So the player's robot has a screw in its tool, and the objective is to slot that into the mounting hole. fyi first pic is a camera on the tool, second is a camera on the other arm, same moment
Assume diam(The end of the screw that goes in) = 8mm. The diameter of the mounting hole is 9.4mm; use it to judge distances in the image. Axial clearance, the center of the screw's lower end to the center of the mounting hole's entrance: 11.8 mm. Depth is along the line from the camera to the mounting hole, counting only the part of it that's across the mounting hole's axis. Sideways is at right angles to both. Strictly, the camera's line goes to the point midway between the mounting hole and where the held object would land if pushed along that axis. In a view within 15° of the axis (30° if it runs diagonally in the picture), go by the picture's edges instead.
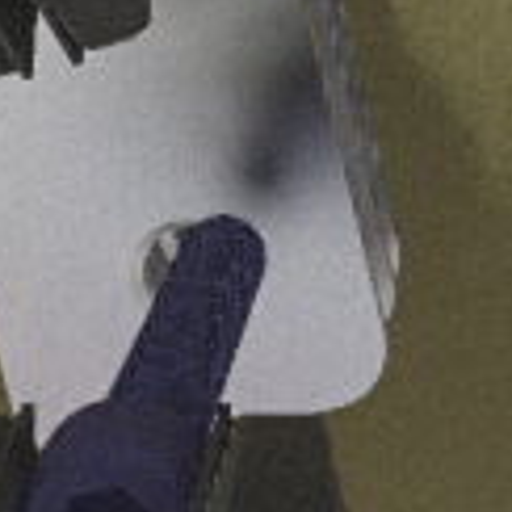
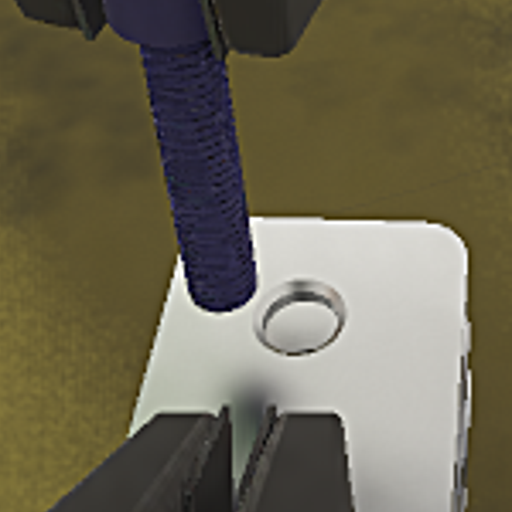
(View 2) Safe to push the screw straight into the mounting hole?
No. Swing the screw's rear end 3 degrees left and 3 degrees towards the camera, pivoting on its tip. Shift the screw 7.9 mm right and 2.5 mm away from the camera. Then push it straight in.
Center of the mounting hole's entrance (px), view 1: (189, 277)
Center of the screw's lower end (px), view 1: (224, 254)
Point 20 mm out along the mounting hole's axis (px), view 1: (150, 356)
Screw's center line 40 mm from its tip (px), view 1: (128, 485)
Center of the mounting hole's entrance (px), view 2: (299, 316)
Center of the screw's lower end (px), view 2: (223, 288)
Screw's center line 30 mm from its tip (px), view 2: (188, 86)
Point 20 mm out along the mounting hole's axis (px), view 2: (278, 209)
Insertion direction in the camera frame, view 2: [0.03, 0.72, 0.69]
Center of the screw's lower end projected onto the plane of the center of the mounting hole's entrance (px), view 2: (239, 348)
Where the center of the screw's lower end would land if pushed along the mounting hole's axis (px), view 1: (242, 214)

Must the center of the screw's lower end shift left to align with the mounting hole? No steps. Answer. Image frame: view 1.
Yes

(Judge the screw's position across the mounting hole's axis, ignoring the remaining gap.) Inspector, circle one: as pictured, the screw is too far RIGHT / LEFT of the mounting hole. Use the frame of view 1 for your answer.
Right
